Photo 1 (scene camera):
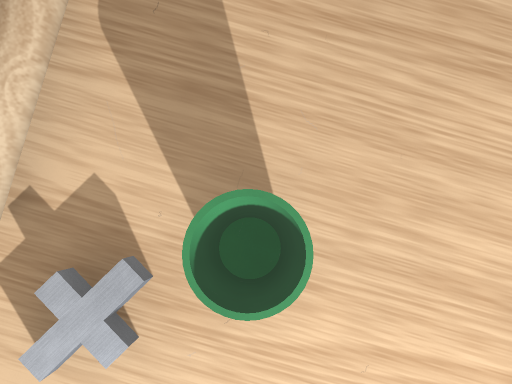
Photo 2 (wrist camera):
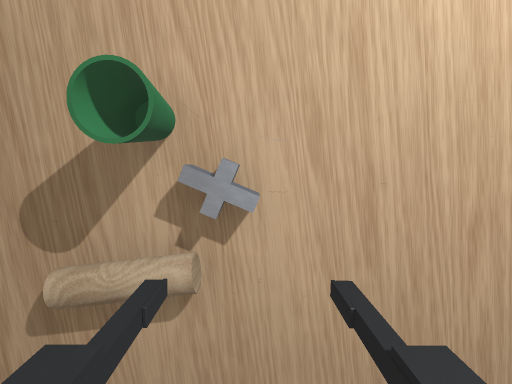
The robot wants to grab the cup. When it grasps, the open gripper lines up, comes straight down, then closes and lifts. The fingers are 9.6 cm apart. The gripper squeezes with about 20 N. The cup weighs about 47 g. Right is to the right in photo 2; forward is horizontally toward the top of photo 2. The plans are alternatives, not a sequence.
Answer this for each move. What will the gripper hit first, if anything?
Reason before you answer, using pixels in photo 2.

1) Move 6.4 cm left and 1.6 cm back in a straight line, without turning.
Path of the gripper's tip: (249, 287) to (140, 314)
Height above the table: 13.4 cm to 13.4 cm
Nothing is in the way.
Answer: Nothing

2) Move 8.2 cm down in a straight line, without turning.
Path of the gripper's tip: (249, 287) to (250, 244)
Height above the table: 13.4 cm to 5.3 cm
Nothing is in the way.
Answer: Nothing

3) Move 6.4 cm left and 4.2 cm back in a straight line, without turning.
Path of the gripper's tip: (249, 287) to (143, 353)
Height above the table: 13.4 cm to 13.4 cm
Nothing is in the way.
Answer: Nothing
